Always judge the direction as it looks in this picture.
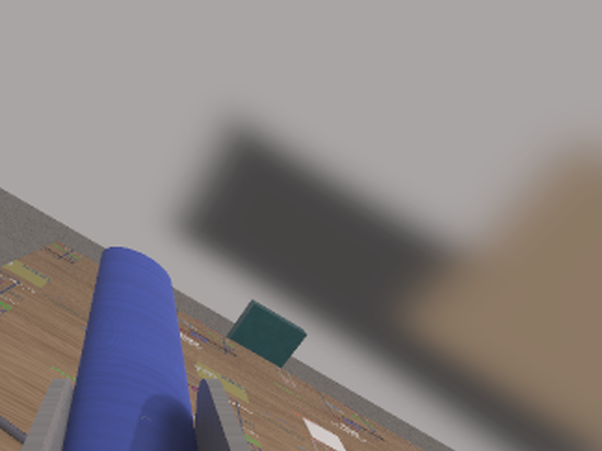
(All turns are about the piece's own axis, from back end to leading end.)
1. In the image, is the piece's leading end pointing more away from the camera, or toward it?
Away
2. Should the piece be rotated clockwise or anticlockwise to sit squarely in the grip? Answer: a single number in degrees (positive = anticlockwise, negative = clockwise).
28
